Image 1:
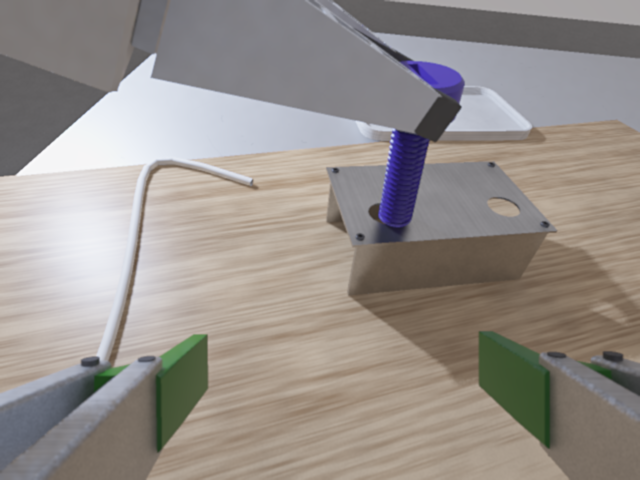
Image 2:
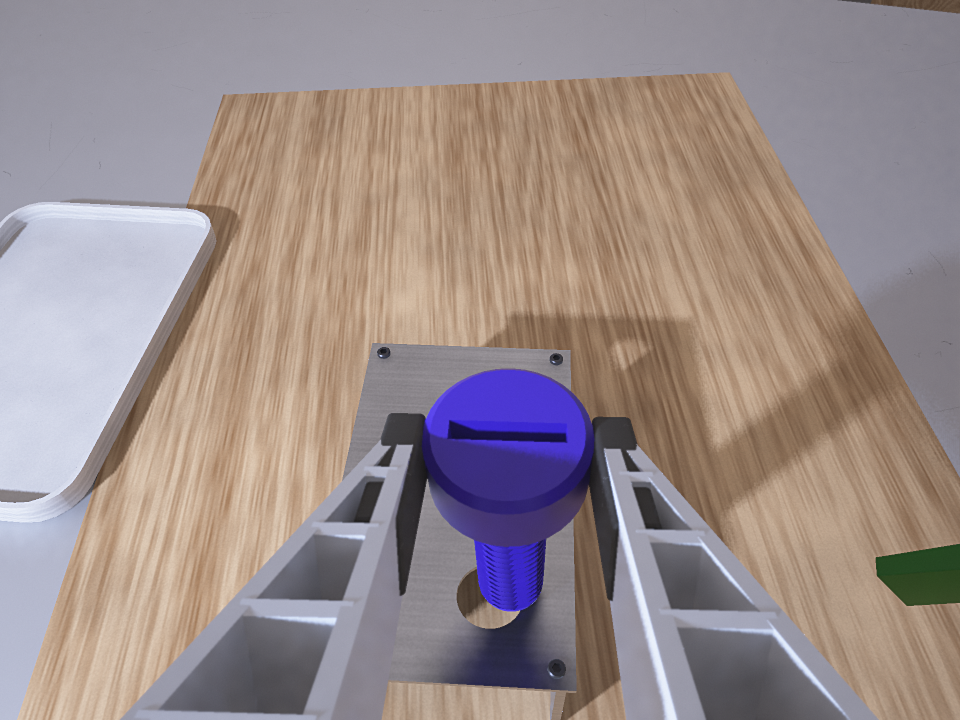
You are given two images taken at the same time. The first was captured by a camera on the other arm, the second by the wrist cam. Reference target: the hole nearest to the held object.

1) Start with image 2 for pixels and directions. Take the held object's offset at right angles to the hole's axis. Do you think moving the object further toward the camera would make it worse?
No
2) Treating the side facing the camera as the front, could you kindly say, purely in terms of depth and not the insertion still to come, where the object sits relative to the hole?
Behind it
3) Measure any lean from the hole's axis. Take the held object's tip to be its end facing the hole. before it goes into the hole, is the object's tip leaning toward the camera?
no
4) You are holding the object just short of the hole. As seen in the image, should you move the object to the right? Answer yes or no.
No
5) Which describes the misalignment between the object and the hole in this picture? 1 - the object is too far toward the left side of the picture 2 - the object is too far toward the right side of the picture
2
